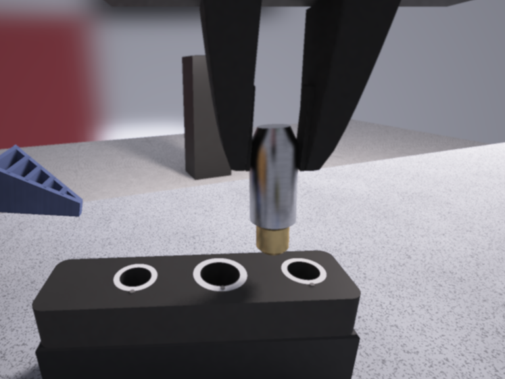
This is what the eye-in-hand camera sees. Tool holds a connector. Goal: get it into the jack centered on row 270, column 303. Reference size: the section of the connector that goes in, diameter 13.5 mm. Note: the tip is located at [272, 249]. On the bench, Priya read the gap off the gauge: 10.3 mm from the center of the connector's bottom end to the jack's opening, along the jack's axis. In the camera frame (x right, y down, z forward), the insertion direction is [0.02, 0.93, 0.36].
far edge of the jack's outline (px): [303, 261]
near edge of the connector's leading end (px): [271, 255]
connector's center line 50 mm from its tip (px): [273, 130]
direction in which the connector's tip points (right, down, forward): [0.07, 0.95, 0.31]
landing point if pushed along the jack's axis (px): [270, 270]
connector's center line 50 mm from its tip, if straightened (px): [281, 130]
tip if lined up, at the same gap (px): [305, 249]

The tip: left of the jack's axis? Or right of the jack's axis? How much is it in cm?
left, 1.3 cm

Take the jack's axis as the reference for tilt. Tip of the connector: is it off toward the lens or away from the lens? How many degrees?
Toward the lens, 2°

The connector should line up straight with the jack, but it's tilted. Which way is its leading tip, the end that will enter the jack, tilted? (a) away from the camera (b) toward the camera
b

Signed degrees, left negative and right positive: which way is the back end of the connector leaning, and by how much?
-3°

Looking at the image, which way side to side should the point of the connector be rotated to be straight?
Left
